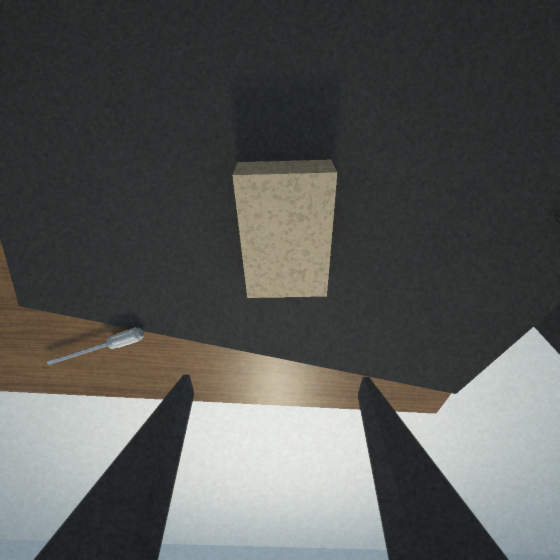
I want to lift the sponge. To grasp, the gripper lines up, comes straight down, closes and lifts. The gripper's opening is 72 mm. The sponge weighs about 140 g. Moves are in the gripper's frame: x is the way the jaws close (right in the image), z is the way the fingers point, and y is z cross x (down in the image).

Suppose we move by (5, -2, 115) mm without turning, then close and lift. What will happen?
It's held firmly, and lifts cleanly.
